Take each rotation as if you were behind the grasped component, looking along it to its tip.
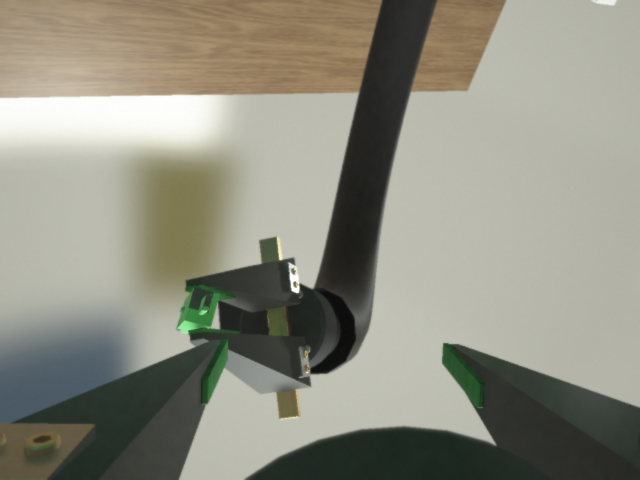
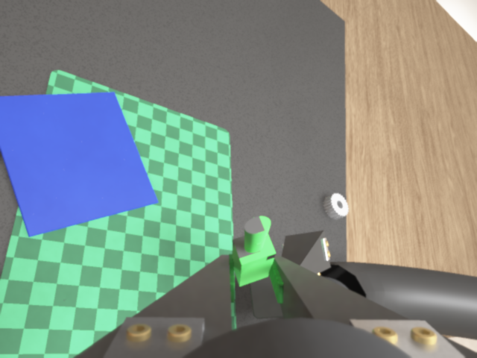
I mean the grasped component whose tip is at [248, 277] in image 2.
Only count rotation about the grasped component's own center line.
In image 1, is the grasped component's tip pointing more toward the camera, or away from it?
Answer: Toward
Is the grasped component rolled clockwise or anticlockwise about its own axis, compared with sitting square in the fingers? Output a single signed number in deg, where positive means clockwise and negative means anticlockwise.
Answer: -20
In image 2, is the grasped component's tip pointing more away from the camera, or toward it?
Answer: Away
